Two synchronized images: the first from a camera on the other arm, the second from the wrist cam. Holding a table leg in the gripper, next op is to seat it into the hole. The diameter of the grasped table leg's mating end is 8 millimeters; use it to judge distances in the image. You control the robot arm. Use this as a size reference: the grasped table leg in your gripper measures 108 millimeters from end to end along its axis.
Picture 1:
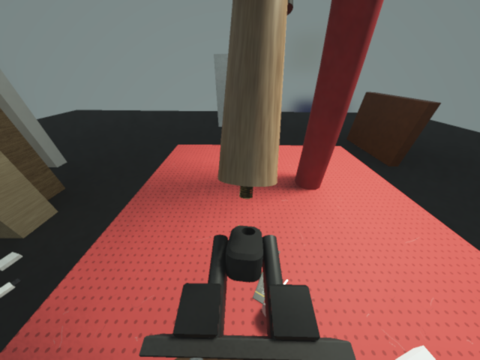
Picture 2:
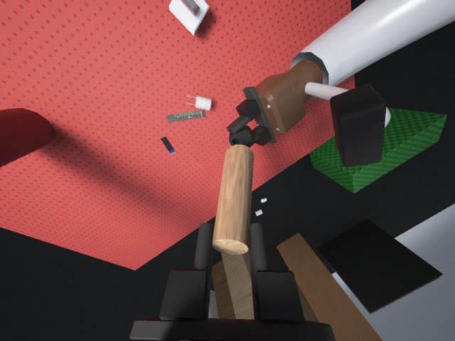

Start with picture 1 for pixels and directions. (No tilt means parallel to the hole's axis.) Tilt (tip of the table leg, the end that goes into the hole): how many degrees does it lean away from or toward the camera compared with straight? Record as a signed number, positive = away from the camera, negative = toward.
-3.7°
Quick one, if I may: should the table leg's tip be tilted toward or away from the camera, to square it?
Away
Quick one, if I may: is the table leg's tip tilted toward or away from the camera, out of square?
Toward
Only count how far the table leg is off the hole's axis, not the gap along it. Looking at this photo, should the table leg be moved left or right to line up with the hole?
It should be moved right.
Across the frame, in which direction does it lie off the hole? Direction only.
left
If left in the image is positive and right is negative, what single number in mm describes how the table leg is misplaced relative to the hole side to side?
+3 mm
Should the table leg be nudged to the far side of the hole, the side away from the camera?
Yes
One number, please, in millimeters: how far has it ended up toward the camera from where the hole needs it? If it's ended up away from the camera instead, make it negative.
+5 mm
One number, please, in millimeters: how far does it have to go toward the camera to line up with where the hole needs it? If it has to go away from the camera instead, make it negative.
-5 mm
